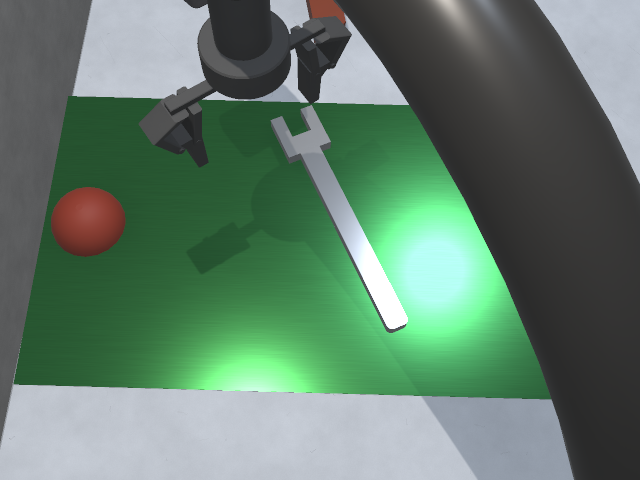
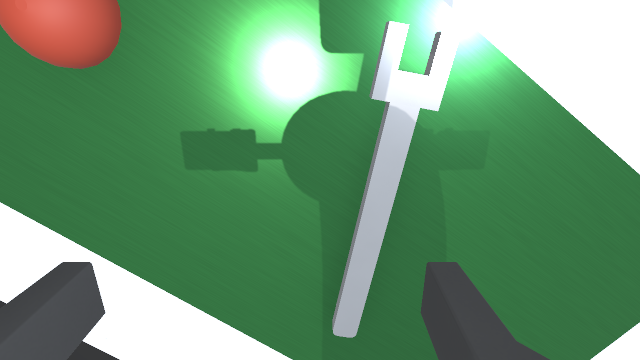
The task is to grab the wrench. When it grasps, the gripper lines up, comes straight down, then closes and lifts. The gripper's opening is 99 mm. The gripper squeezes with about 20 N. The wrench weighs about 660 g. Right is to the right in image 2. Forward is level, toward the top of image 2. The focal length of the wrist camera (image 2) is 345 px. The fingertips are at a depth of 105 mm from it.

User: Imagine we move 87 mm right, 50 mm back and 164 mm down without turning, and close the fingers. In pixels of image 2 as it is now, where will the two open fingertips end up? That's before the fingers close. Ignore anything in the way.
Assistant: (345, 208) and (469, 208)

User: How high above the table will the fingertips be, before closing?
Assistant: 7 mm

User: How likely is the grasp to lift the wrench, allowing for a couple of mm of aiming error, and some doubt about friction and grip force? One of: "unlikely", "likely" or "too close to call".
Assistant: likely
